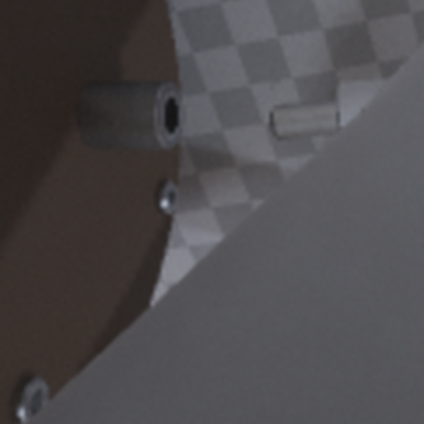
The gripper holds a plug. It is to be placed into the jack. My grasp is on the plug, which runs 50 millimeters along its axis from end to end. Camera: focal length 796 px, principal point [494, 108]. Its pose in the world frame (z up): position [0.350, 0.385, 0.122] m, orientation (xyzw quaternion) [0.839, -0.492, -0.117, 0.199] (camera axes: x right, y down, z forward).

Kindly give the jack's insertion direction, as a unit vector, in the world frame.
[-0.49, 0.87, 0.00]
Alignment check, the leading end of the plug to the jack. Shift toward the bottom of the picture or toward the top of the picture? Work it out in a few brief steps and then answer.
Tip at [273, 123], jack at [171, 115]
Gap along the axis ≈ 16.6 mm
Pushed straight in, it lands at [165, 123]
Its miss has a component of 7.8 px toward the bottom of the picture
Scale that way ≈ 6.43 px/mm
Offset = 7.8 / 6.43 = 1.2 mm
Answer: up
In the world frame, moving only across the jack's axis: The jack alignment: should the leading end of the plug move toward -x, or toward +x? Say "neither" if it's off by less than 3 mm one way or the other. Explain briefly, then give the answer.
Move toward the bottom of the picture ≈ -1.2 mm, along [-0.77, -0.43, 0.46]
Move away from the viewer ≈ 2.1 mm, along [-0.40, -0.23, -0.89]
x: -1.2 × -0.77 + 2.1 × -0.4 = 0.1 mm
Answer: neither
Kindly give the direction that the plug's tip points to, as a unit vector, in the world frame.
[-0.55, 0.83, 0.08]
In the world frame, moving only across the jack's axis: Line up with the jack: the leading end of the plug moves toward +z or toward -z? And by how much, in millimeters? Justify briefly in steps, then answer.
Move toward the bottom of the picture ≈ -1.2 mm, along [-0.77, -0.43, 0.46]
Move away from the viewer ≈ 2.1 mm, along [-0.40, -0.23, -0.89]
z: -1.2 × 0.46 + 2.1 × -0.89 = -2.4 mm
Answer: -z, 2.4 mm
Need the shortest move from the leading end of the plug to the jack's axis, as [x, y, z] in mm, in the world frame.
[0.1, 0.0, -2.5]
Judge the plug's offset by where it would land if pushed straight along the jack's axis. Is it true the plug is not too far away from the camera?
Yes
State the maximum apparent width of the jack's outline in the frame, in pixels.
38 px
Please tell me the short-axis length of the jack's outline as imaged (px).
15 px
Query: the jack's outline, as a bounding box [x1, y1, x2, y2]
[163, 96, 178, 134]
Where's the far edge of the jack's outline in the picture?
[178, 115]
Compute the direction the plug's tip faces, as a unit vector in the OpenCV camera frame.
[-0.99, 0.10, -0.04]
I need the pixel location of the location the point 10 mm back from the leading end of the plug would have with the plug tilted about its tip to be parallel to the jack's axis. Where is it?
[337, 123]
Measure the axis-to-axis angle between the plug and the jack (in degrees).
6 degrees
